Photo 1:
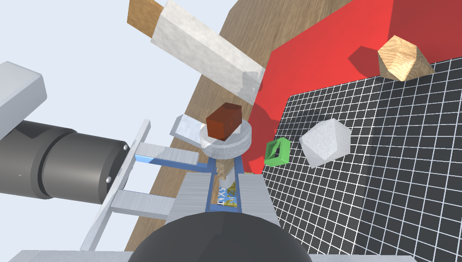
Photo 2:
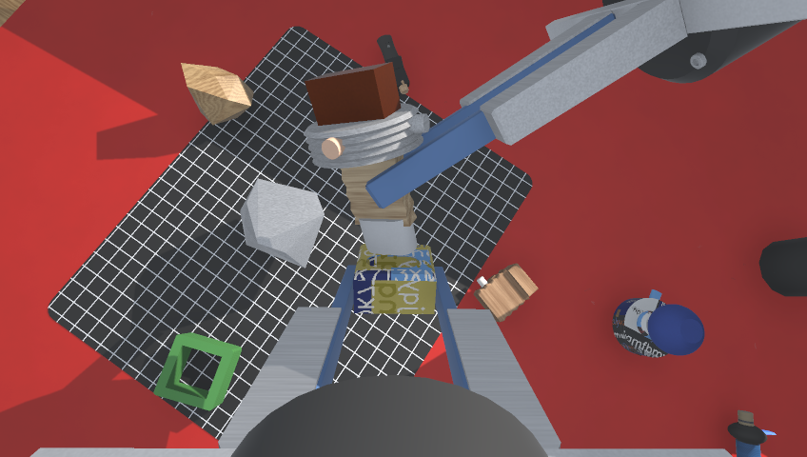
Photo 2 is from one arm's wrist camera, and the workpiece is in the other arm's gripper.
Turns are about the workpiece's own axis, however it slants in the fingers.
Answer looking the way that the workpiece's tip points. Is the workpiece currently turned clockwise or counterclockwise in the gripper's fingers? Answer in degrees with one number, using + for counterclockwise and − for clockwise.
-29

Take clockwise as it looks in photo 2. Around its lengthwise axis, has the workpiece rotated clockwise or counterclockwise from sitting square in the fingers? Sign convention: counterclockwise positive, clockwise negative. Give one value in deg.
-29

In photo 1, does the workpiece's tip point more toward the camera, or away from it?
Away

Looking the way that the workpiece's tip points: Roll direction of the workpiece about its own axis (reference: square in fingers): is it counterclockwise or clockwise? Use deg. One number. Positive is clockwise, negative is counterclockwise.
29

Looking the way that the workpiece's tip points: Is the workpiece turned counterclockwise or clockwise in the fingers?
Clockwise
